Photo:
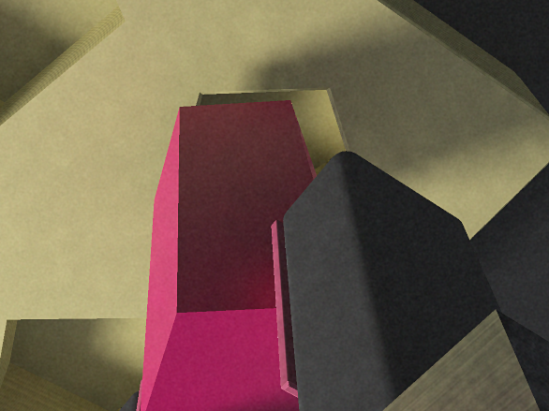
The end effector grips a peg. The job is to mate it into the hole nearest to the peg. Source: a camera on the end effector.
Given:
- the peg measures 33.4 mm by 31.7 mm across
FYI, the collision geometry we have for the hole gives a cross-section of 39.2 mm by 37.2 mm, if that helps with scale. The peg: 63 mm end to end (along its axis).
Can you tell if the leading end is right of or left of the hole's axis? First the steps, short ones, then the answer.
Leading end at [236, 171], hole at [265, 169]
Gap along the axis ≈ 9.1 mm
Pushed straight in, it lands at [237, 150]
Its miss has a component of 27.4 px left
Scale that way ≈ 4.88 px/mm
Offset = 27.4 / 4.88 = 5.6 mm
=> Left

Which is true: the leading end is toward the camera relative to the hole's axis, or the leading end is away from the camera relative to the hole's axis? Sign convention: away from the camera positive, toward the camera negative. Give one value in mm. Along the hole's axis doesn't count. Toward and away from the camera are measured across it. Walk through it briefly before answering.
Leading end at [236, 171], hole at [265, 169]
Gap along the axis ≈ 9.1 mm
Pushed straight in, it lands at [237, 150]
Its miss has a component of 19.6 px toward the camera
Scale that way ≈ 4.34 px/mm
Offset = 19.6 / 4.34 = 4.5 mm
=> -4.5
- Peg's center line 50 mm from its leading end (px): [256, 332]
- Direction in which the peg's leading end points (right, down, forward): [0.01, -0.54, 0.84]
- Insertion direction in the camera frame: [0.07, -0.54, 0.84]
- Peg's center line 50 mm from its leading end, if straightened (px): [235, 334]
